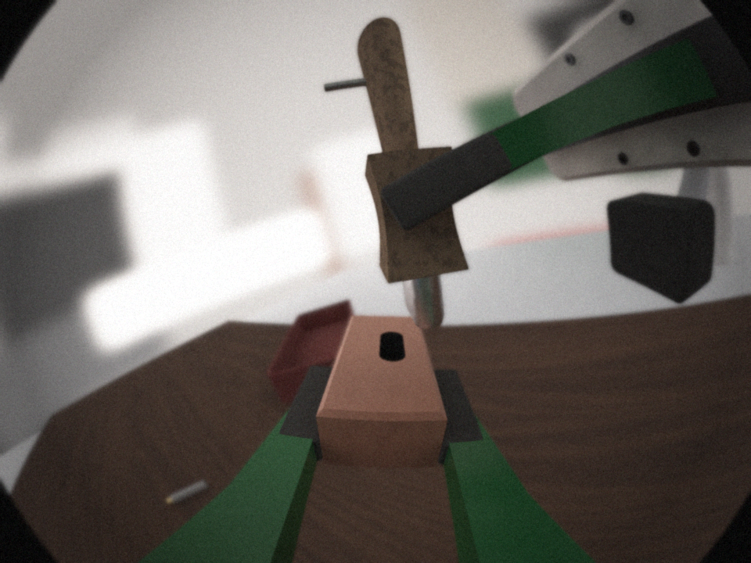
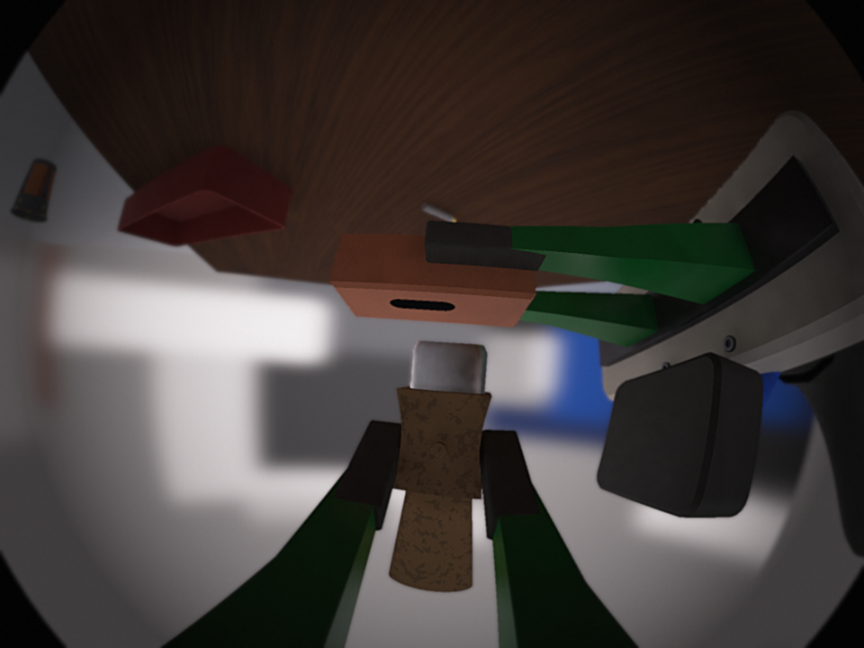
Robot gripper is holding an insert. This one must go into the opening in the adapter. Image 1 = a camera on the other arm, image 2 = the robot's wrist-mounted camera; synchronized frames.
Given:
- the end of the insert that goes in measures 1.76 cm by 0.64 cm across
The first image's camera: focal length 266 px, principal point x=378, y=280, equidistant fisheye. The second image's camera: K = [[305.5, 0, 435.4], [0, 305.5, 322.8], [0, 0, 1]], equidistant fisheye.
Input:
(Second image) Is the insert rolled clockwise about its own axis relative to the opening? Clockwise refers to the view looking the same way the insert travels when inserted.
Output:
No
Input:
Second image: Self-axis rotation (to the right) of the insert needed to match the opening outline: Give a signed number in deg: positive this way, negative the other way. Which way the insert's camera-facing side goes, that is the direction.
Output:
6
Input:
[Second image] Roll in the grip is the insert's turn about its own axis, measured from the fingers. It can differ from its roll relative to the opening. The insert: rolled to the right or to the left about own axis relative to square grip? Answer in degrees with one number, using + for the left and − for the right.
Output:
6
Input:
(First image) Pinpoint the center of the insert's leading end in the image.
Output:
x=423, y=315
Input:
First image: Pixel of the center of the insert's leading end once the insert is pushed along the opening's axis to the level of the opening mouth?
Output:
x=419, y=360
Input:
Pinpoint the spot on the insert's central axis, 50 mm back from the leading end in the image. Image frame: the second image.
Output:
x=434, y=537
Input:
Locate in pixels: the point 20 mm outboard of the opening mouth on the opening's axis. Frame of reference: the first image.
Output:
x=394, y=272
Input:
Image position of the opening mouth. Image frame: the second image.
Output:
x=422, y=305
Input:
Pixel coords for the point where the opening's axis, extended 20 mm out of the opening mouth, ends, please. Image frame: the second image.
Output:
x=414, y=378
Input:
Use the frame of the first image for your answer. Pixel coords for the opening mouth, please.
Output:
x=391, y=345
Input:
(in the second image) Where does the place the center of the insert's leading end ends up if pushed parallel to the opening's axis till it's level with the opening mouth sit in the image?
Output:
x=453, y=297
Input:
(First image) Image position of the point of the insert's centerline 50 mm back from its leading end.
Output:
x=389, y=97
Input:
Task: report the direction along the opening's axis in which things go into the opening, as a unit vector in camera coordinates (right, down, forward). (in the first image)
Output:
[-0.02, 0.97, 0.23]
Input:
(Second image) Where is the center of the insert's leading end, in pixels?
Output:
x=450, y=343
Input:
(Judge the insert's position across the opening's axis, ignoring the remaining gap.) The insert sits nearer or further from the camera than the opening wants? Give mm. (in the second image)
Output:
Nearer, 7 mm.
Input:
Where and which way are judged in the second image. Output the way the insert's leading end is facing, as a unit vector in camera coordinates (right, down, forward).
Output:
[0.08, -0.98, 0.16]
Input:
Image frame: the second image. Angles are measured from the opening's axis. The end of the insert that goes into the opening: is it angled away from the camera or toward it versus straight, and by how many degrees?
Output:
Toward the camera, 10°
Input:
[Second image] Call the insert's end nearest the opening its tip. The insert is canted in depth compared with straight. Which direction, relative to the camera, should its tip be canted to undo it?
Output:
Away from the camera
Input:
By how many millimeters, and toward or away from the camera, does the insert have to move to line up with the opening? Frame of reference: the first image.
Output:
8 mm away from the camera.
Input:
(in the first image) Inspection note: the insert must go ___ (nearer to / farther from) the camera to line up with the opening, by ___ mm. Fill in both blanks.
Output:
Farther from, 8 mm
